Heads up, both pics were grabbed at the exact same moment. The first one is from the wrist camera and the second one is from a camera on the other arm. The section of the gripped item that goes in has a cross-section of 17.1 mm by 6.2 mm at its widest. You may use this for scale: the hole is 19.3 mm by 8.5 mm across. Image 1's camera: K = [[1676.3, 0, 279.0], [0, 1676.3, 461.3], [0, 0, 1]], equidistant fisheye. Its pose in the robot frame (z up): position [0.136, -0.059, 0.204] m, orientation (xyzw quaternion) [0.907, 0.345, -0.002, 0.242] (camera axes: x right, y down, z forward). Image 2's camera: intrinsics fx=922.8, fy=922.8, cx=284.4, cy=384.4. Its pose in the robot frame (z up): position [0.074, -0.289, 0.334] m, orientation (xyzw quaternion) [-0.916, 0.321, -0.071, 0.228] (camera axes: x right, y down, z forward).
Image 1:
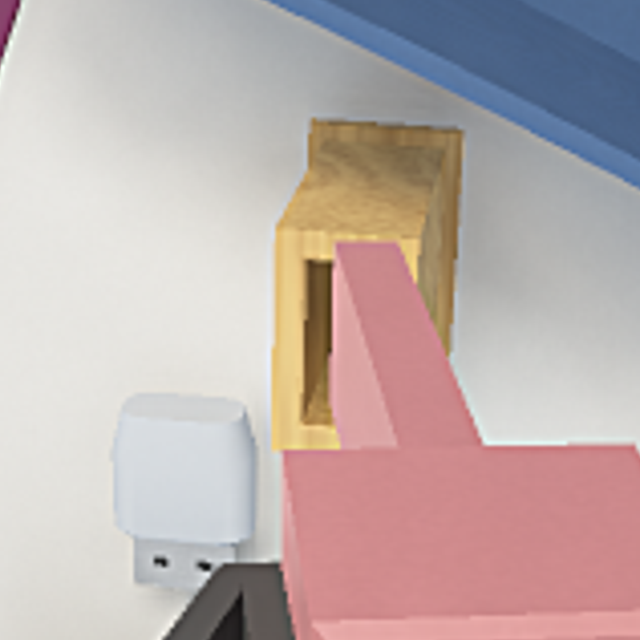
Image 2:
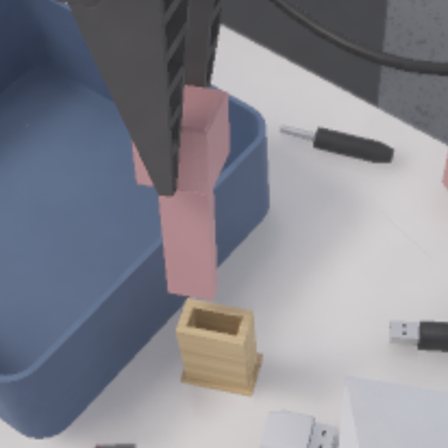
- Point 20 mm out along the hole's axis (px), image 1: [313, 426]
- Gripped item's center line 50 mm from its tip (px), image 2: [185, 178]

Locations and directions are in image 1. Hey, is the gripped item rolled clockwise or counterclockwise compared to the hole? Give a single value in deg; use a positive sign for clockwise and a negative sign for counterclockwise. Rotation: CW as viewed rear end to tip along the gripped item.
-1
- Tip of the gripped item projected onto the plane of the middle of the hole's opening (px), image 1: [378, 280]
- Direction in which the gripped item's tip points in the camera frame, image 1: [-0.07, -0.43, 0.90]

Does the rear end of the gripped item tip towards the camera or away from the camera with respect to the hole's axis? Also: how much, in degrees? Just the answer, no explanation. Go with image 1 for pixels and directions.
Towards, 5°

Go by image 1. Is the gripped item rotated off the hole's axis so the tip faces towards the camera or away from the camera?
Away

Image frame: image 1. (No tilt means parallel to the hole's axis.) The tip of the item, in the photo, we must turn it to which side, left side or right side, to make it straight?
right

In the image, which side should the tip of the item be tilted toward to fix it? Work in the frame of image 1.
Right
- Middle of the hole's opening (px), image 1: [342, 348]
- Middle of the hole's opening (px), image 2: [214, 321]
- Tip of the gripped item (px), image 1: [363, 323]
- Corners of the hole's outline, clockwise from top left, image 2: [193, 307], [242, 316], [236, 335], [187, 325]
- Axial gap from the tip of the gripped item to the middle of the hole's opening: 13 mm
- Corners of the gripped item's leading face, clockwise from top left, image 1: [333, 241], [397, 240], [391, 402], [329, 403]
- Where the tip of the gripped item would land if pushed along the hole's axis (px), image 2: [196, 309]
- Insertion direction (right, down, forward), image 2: [0.02, 0.46, 0.89]
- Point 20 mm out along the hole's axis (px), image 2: [210, 291]

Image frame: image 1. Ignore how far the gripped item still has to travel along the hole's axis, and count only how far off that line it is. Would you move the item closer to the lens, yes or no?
No

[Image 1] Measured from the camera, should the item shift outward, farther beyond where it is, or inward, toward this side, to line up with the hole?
Outward
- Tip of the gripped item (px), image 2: [193, 290]
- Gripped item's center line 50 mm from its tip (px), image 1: [441, 572]

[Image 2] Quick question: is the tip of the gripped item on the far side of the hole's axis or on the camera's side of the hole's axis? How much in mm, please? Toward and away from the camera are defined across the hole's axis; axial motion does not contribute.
Far side, 7 mm

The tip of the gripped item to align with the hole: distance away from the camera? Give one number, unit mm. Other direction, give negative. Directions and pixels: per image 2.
-7
